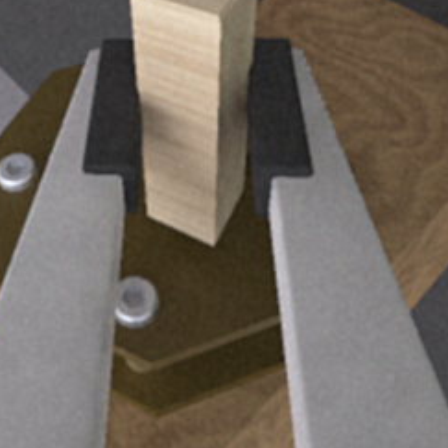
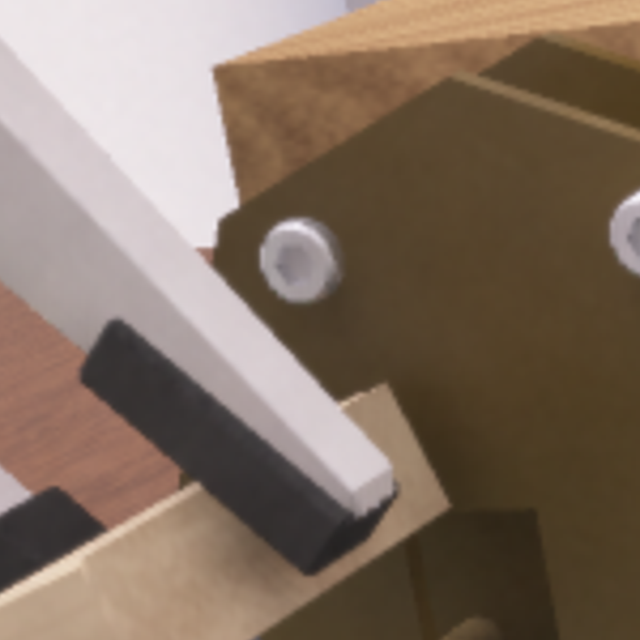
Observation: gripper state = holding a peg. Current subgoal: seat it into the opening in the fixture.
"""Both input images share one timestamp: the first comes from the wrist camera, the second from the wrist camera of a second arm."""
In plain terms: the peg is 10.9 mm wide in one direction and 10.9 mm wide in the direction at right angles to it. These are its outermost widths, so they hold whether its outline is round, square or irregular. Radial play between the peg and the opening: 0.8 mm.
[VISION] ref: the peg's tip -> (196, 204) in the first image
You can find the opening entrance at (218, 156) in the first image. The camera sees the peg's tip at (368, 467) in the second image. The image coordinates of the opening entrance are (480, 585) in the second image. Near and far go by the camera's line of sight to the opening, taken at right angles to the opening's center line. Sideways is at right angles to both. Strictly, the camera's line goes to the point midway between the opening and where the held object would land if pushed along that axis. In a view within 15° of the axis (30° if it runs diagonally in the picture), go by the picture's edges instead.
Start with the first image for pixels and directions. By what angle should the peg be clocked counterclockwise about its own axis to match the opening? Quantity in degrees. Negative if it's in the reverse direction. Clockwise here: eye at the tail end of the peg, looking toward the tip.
-20
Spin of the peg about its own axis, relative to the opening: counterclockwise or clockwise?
Counterclockwise
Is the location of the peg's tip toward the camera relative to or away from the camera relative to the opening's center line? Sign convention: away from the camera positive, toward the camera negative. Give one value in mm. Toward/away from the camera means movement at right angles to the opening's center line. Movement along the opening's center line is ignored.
-12.2
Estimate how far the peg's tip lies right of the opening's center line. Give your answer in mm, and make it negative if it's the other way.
-3.5
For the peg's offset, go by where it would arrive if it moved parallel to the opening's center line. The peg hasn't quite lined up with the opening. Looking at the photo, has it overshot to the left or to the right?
It has overshot to the left.
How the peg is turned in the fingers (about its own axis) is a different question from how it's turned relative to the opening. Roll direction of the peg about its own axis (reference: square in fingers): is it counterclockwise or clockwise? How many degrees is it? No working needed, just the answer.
Clockwise, 26 degrees
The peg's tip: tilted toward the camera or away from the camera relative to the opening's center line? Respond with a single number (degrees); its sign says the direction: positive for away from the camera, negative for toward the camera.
0
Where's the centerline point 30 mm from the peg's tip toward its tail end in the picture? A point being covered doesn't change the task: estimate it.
(195, 63)
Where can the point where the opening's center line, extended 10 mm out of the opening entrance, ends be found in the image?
(219, 117)
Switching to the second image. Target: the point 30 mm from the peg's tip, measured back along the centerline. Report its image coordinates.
(165, 593)
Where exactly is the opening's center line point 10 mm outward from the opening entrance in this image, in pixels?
(422, 627)
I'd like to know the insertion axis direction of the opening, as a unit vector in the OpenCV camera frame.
[0.40, -0.33, 0.85]
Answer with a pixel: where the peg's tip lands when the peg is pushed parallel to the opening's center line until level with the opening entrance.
(390, 454)
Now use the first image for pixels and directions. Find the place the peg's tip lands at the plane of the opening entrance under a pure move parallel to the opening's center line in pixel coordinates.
(196, 217)
